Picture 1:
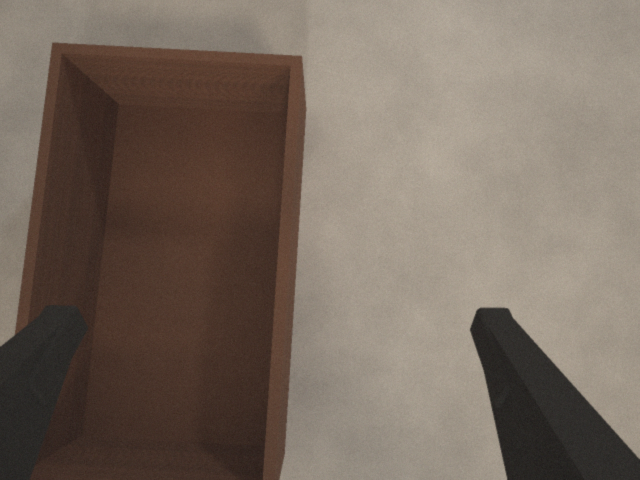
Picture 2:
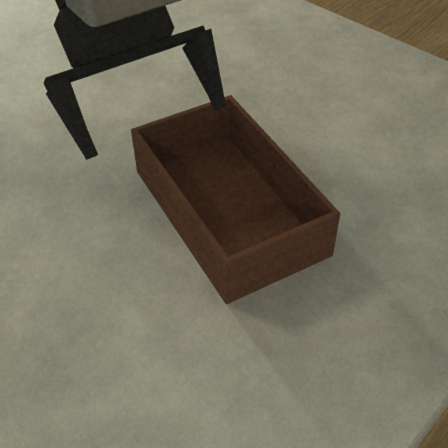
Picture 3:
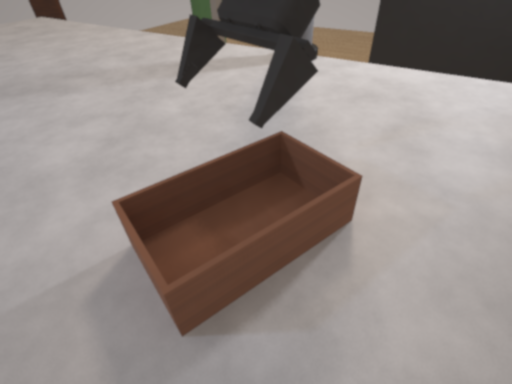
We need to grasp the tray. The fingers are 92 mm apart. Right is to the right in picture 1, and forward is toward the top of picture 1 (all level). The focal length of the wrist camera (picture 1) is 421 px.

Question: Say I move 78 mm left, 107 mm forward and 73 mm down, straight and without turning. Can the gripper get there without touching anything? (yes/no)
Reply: no
